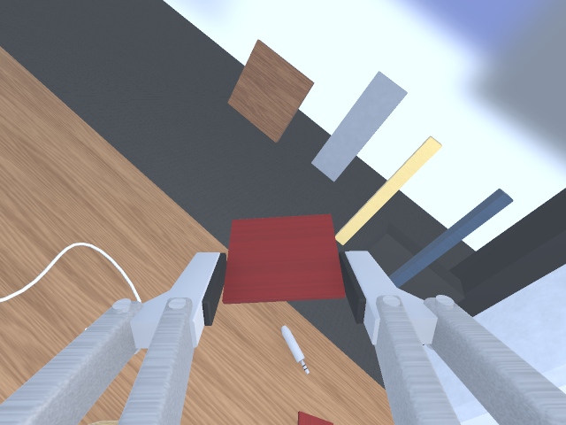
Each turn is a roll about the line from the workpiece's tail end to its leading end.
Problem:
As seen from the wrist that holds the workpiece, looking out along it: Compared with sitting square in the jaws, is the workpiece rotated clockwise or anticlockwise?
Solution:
Anticlockwise
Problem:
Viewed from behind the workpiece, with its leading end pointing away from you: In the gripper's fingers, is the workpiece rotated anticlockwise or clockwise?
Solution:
Anticlockwise
